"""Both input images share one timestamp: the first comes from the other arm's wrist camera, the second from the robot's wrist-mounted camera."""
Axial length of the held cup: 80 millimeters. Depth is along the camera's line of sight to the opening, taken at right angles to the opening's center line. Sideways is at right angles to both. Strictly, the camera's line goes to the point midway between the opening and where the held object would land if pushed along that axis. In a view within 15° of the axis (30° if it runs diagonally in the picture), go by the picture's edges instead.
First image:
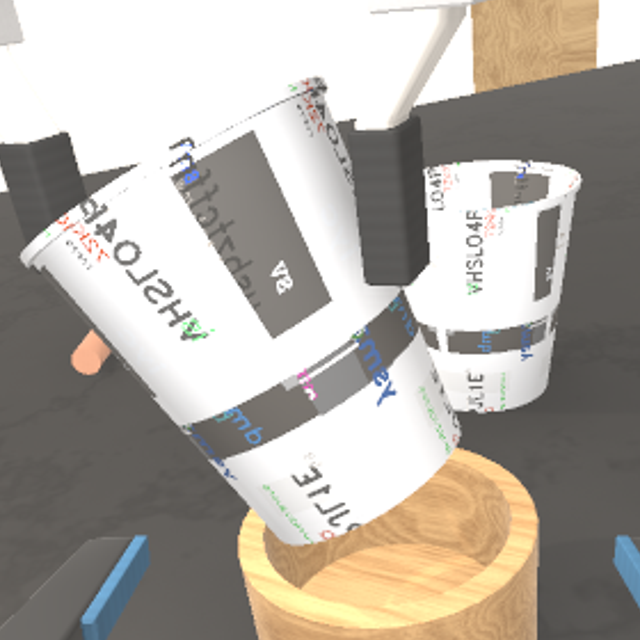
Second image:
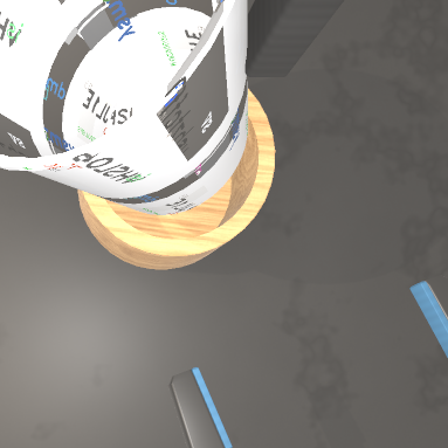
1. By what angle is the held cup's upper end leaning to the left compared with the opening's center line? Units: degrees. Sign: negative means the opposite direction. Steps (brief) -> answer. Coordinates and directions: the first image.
Tip at (366, 476)
50 mm back along its center line: (252, 294)
If it were straight, that would be at (340, 275)
The difference has a component of 93.2 px to the left
At about 4.7 px/mm, that's 93.2 / 4.7 = 19.8 mm
Its upper end leans asin(19.8 / 50) = 23° that way, so its tip points to the right
Answer: 23

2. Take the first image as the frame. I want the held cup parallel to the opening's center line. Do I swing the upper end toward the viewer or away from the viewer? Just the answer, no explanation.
toward

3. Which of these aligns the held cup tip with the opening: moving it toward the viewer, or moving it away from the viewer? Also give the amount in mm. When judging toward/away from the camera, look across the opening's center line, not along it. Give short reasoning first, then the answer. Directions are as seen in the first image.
The first image: tip at (366, 476), opening at (386, 519)
The second image: tip at (169, 140), opening at (175, 156)
Let g be the gap along the axis, d the offset away from the first image's camera, and s the offset to the right in the first image
s ≈ -3.5 mm
In the first image it looks 10.6 mm out along the axis: 0.8 g + 0.6 d + 0.01 s = 10.6
In the second image it looks -4.2 mm across the axis (right is positive): -0.77 d + 0.63 s = -4.2
Solving: g = 11.4 mm, d = 2.6 mm
Answer: toward, 2.6 mm

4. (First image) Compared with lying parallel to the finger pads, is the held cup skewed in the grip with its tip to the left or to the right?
right

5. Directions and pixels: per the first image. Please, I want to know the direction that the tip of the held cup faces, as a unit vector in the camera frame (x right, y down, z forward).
[0.50, 0.82, 0.29]

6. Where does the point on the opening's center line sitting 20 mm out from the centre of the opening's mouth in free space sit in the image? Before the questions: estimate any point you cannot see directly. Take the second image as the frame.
(187, 131)

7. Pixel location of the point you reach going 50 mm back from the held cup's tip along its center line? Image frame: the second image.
(111, 58)

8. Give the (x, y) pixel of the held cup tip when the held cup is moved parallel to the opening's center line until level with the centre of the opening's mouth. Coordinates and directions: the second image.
(164, 153)

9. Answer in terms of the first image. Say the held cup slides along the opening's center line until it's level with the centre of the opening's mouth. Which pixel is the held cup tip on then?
(371, 514)
